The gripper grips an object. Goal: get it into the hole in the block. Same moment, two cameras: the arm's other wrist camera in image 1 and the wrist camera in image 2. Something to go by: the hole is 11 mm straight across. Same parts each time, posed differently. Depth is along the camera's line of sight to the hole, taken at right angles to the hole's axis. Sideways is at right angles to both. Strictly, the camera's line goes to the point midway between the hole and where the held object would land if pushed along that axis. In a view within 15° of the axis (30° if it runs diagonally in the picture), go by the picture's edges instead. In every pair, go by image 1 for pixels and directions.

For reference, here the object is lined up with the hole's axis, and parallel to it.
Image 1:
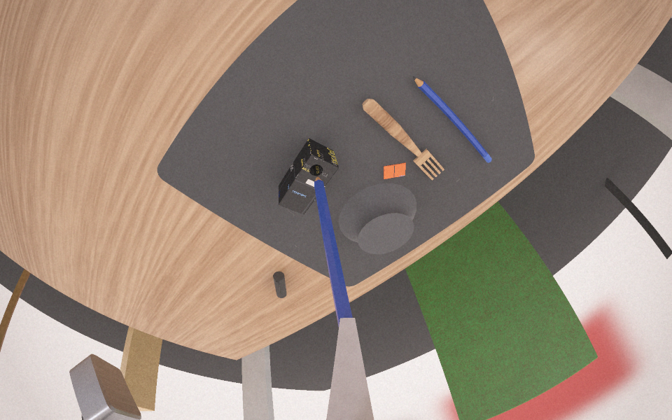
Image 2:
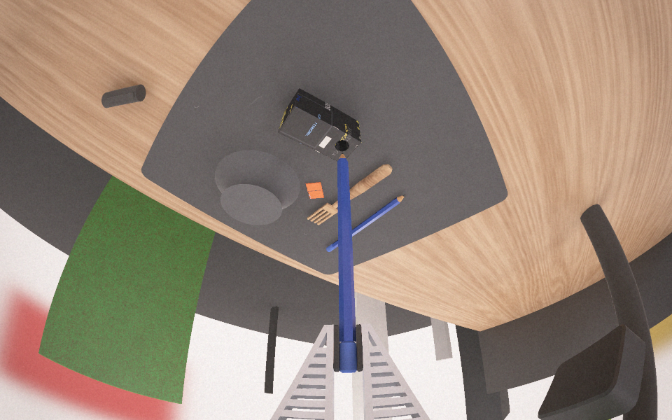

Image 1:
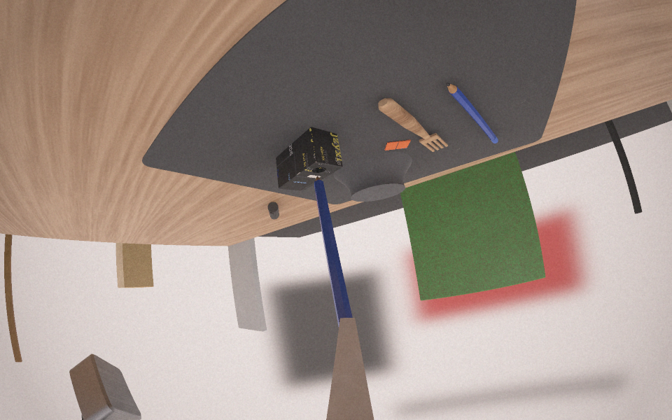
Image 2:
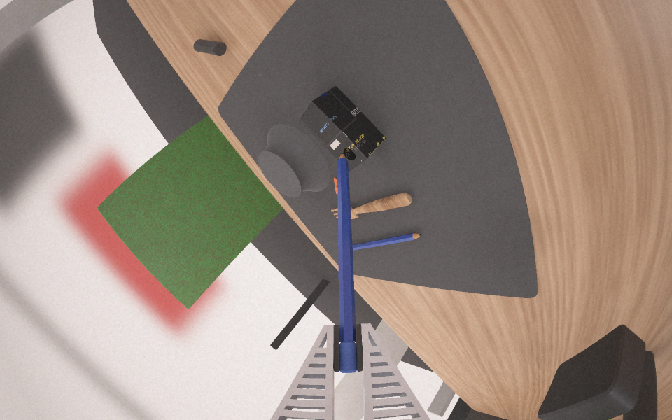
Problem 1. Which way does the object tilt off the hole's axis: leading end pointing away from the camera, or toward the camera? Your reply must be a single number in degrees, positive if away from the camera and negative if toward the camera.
35
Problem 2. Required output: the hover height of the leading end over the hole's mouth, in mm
3.5

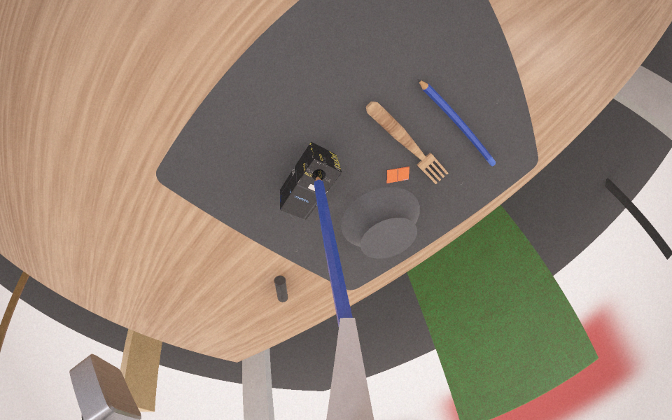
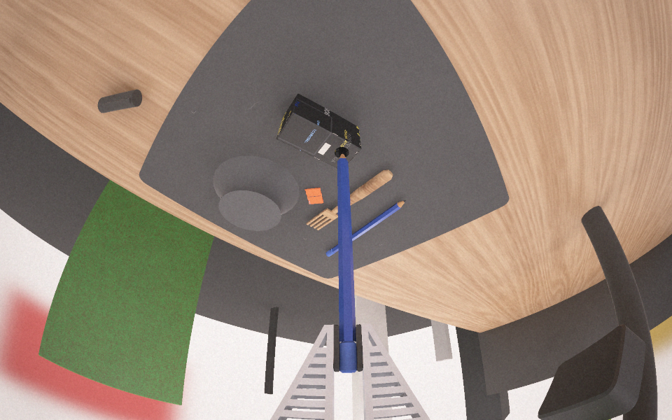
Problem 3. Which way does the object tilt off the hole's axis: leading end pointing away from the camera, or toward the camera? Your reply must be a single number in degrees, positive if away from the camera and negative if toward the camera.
0
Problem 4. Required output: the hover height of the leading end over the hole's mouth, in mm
2.2

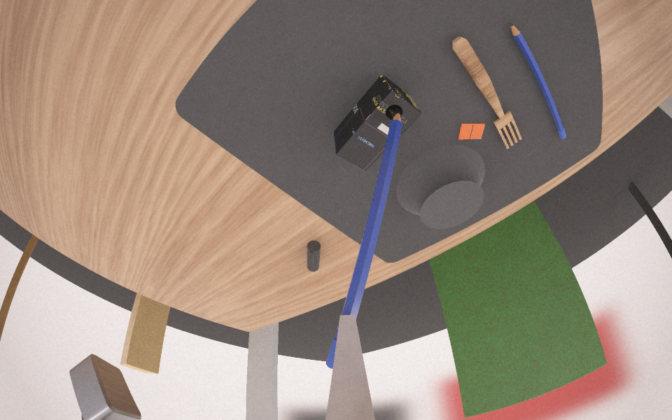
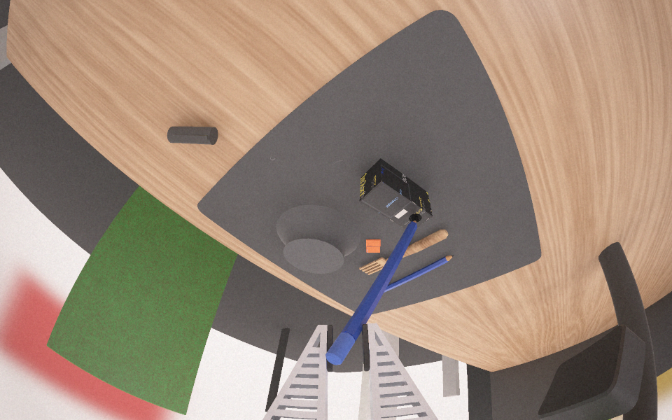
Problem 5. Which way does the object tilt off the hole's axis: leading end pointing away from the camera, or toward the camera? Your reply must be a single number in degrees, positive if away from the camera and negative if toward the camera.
-9
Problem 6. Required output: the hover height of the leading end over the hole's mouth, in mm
0.3

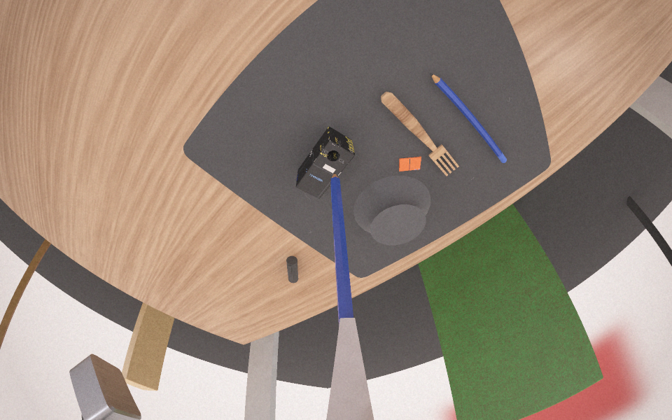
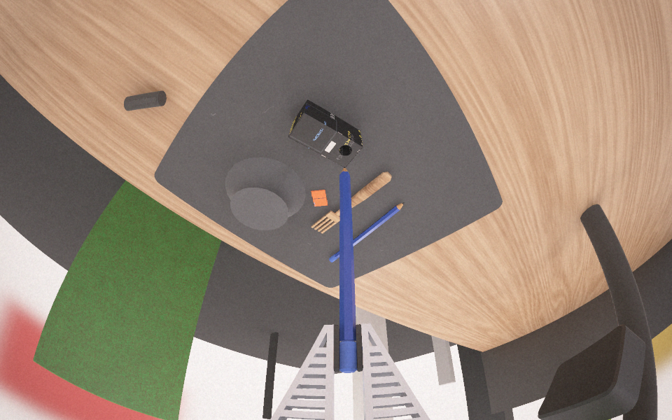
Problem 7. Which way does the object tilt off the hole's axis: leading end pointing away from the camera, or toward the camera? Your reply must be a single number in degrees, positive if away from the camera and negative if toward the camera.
-1
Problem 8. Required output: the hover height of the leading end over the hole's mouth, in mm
24.9

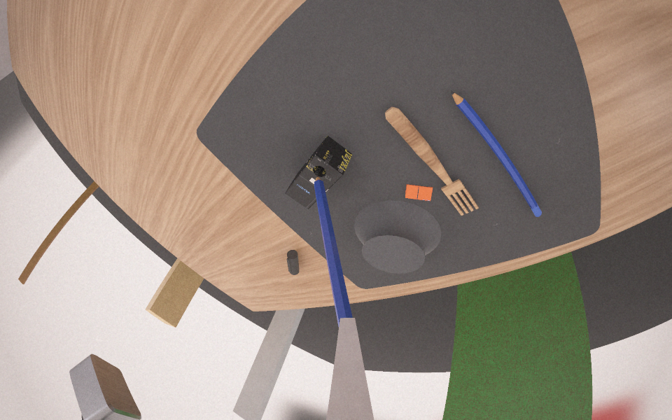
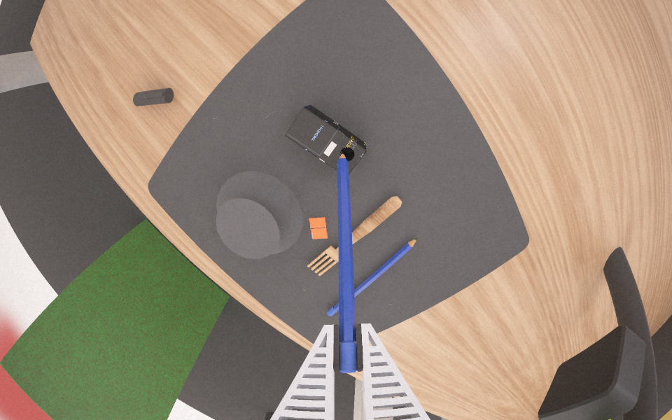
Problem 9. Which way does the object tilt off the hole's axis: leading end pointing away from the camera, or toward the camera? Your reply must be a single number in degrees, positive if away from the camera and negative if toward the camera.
16
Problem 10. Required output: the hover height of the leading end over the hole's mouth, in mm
2.1
